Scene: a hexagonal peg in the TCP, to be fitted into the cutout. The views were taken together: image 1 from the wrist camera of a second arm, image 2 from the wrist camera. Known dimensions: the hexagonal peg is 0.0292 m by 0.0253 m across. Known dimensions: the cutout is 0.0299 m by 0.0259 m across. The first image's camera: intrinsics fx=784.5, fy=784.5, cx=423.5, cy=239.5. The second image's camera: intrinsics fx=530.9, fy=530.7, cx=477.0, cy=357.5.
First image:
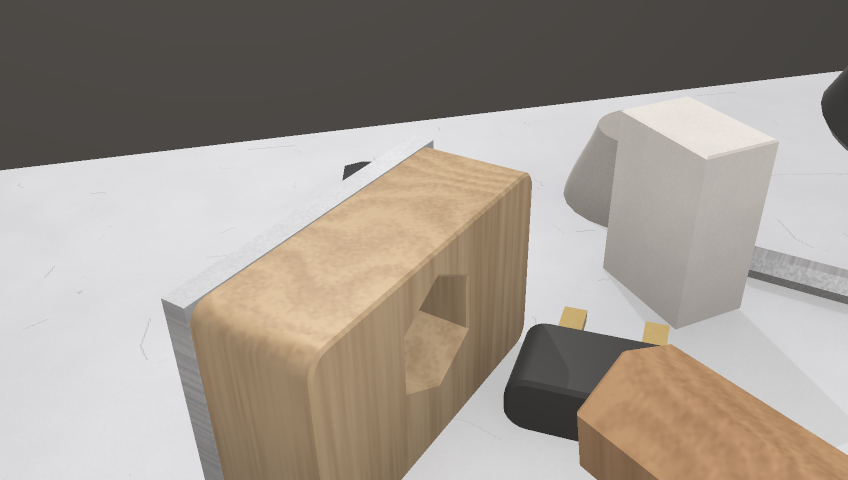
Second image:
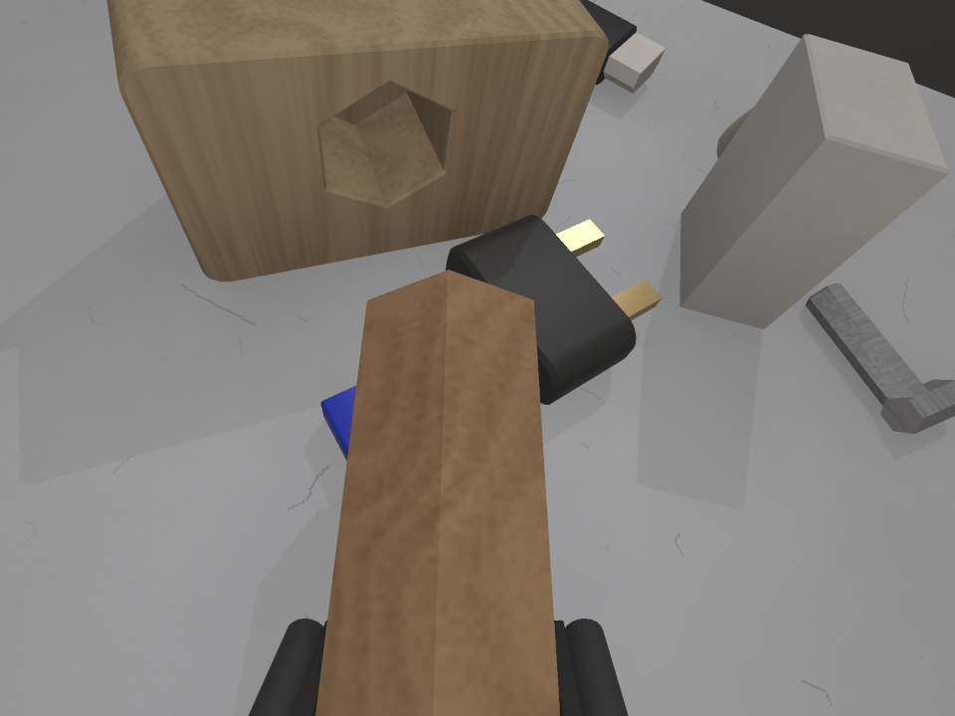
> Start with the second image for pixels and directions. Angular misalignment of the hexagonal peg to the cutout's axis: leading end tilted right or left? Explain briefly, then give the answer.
Leading end at (452, 322)
50 mm back along its center line: (442, 676)
If it were straight, that would be at (587, 644)
The difference has a component of 140.7 px left
At about 8.19 px/mm, that's 140.7 / 8.19 = 17.2 mm
Its tail end leans asin(17.2 / 50) = 20° that way, so its leading end points right
Final answer: Right

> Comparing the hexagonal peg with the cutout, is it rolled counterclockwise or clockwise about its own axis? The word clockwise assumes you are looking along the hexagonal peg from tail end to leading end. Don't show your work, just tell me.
Counterclockwise

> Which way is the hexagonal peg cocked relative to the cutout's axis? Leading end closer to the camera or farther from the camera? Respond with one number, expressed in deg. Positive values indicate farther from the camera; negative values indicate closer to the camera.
+7

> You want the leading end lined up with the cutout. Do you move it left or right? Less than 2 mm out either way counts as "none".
none

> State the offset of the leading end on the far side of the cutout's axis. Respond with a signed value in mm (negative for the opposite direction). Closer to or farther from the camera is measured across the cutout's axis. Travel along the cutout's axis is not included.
-2.9
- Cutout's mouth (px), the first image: (439, 332)
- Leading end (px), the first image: (622, 401)
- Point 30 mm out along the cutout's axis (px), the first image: (563, 380)
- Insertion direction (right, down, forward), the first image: [-0.84, -0.27, 0.47]
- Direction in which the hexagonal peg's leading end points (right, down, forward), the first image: [-0.58, -0.41, 0.70]
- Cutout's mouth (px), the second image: (388, 152)
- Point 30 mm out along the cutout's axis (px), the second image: (437, 266)
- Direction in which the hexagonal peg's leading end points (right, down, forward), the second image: [0.00, -0.87, 0.49]
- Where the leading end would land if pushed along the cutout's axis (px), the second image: (378, 143)
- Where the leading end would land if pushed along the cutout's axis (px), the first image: (433, 329)
